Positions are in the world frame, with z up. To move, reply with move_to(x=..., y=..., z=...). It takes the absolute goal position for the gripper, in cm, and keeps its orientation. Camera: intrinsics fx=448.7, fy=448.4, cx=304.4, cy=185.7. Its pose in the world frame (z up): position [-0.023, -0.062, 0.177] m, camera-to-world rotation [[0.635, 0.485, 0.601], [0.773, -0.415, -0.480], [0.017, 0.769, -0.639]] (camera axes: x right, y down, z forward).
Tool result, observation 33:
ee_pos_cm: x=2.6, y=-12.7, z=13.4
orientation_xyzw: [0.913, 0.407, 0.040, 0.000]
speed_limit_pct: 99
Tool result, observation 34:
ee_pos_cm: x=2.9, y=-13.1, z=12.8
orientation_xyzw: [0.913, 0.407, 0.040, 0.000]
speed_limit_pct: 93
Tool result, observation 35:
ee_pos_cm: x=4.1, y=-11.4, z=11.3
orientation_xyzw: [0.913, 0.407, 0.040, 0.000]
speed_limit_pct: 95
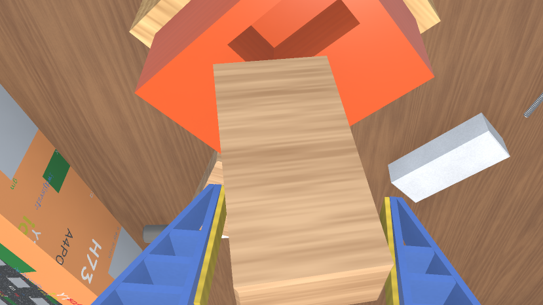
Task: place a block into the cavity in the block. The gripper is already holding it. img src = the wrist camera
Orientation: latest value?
[0.913, 0.407, 0.040, 0.000]
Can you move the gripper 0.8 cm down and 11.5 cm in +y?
move_to(x=4.1, y=0.1, z=10.5)
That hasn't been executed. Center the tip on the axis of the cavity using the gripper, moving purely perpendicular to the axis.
move_to(x=3.8, y=-10.3, z=11.3)
